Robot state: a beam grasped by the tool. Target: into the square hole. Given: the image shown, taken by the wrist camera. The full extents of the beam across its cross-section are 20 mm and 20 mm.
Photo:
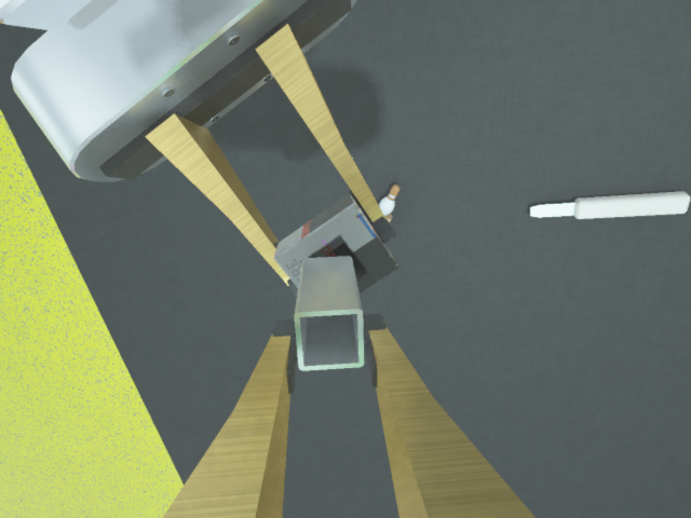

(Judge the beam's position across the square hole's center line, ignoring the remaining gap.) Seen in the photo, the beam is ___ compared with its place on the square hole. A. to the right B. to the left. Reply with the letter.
B

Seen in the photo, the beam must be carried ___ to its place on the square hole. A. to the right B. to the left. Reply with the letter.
A

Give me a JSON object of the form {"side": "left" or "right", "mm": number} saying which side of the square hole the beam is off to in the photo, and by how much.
{"side": "left", "mm": 2.8}

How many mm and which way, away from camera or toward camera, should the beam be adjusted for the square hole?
2.0 mm toward the camera.

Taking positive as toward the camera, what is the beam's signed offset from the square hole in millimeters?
-2.0 mm

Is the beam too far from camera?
Yes

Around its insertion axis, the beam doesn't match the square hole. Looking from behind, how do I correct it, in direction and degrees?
Counter-clockwise by 32.4°

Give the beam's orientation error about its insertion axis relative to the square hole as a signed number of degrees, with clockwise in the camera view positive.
32.4°
